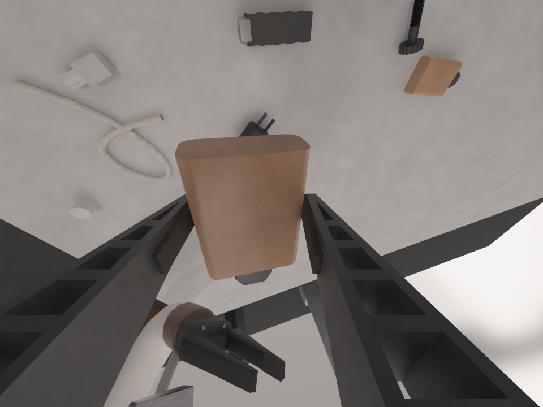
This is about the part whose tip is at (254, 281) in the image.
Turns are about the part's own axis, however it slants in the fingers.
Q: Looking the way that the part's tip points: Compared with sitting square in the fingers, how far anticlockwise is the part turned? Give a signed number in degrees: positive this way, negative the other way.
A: 15
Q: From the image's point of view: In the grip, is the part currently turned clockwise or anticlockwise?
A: Anticlockwise
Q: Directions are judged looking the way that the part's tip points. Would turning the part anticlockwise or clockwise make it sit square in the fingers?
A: Clockwise
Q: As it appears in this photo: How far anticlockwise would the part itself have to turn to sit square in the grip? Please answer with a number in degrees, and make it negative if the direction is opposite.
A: -15
